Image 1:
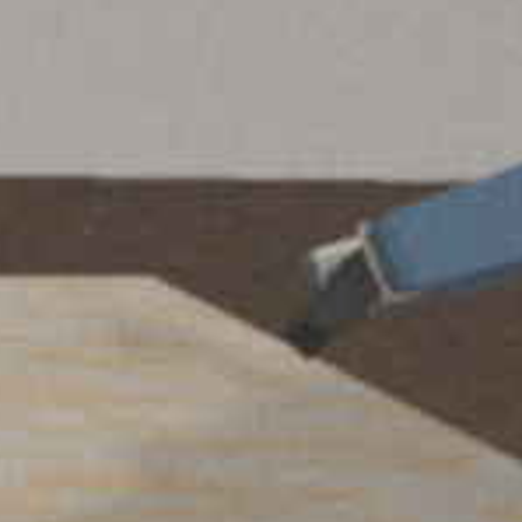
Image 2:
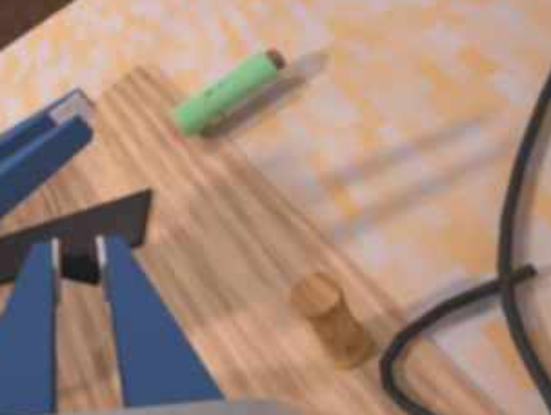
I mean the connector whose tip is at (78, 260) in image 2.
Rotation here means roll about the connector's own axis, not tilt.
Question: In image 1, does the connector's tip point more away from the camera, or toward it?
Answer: Toward

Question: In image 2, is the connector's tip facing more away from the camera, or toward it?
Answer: Away

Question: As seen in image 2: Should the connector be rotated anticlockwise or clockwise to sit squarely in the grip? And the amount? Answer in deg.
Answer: Anticlockwise, 17.6°
